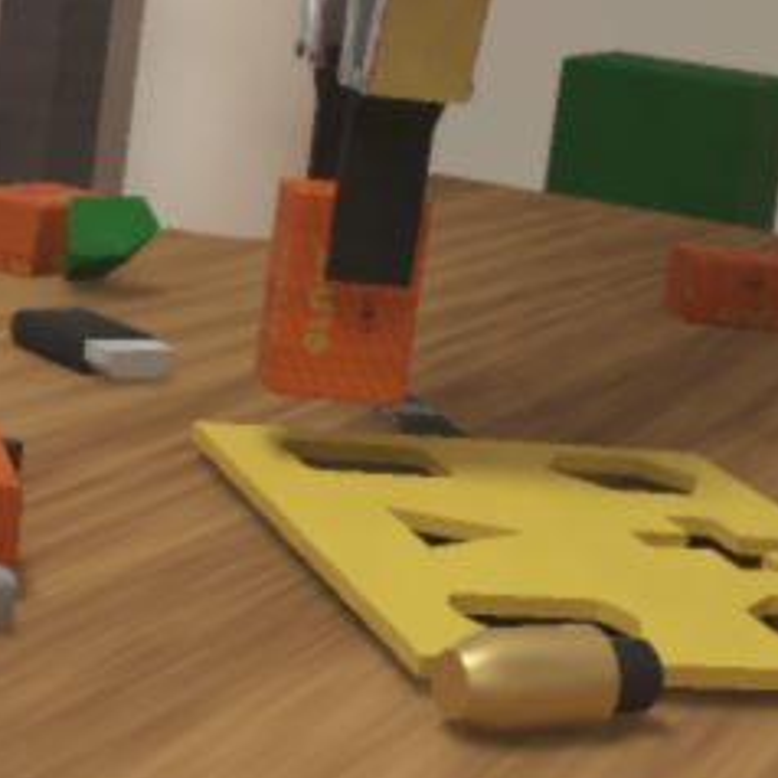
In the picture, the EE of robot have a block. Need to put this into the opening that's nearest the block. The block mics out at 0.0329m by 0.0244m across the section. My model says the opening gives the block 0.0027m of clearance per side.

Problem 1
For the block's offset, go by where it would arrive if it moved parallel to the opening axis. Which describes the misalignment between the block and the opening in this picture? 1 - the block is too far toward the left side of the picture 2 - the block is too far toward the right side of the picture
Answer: 1
